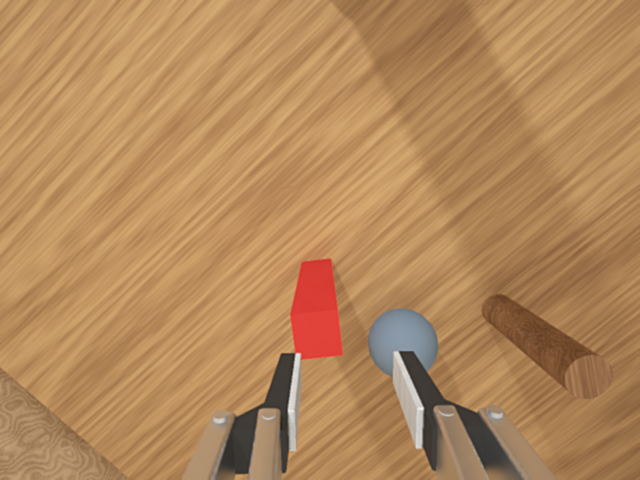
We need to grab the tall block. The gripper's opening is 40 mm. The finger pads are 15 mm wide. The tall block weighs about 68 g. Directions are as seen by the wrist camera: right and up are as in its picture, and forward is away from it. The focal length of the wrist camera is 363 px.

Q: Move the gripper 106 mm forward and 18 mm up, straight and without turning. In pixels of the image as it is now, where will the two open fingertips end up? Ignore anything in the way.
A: (309, 292) and (364, 291)

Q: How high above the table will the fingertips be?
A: 43 mm

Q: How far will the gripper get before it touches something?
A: About 31 mm
